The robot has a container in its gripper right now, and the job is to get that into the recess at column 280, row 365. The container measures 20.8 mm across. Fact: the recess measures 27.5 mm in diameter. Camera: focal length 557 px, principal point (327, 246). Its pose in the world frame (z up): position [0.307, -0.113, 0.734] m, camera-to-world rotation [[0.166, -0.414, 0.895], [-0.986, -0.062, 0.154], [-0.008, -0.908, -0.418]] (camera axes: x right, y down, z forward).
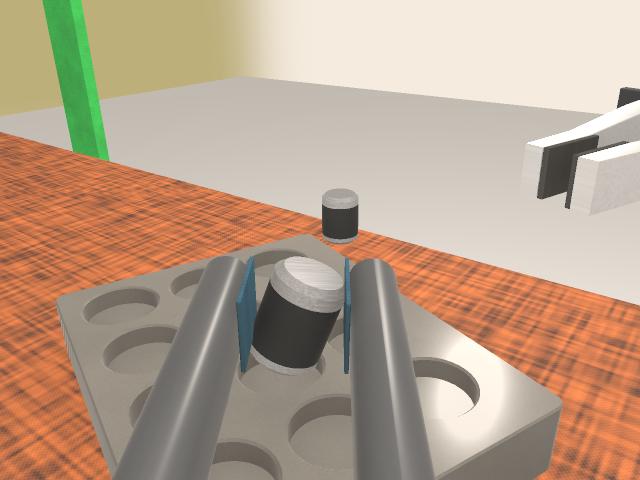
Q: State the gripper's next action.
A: Swing the container's upper end 21° left, pivoting on its bottom. Move the container 14.7 mm to the far side. Then push it straight in.

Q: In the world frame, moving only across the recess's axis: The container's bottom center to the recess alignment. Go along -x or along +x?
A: +x

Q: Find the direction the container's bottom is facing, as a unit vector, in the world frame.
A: [-0.10, 0.35, -0.93]

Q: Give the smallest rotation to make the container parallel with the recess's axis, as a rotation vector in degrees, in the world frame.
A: [-20, -6, 0]

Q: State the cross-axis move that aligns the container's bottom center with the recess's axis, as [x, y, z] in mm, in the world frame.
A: [14.1, 4.1, 0.0]

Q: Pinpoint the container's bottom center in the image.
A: (280, 356)

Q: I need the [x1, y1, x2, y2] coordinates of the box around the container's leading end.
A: [251, 338, 307, 375]

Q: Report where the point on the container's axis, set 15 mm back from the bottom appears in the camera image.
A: (298, 312)

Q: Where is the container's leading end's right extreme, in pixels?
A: (308, 362)

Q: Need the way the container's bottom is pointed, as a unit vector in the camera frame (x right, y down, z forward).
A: [-0.35, 0.86, 0.36]

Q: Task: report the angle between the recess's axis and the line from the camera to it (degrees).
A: 53°

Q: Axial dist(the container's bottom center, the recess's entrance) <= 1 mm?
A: no

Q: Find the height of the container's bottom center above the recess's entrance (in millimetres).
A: 14.0 mm

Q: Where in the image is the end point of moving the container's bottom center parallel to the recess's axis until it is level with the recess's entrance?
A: (282, 395)

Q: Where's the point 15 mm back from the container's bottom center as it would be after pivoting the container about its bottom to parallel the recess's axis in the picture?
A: (277, 310)
